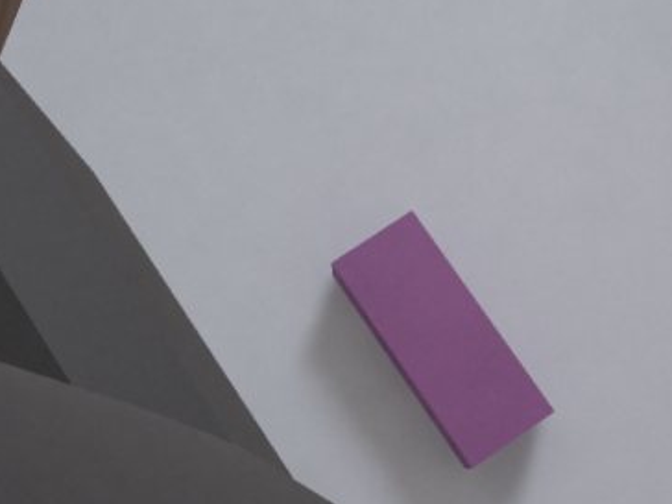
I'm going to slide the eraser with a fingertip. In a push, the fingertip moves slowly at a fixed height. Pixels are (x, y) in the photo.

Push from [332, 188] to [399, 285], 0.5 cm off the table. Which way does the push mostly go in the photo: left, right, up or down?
down

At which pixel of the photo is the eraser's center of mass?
[438, 340]

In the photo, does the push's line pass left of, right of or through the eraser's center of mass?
Through it

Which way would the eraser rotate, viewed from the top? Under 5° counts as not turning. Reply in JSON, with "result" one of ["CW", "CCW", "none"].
{"result": "none"}
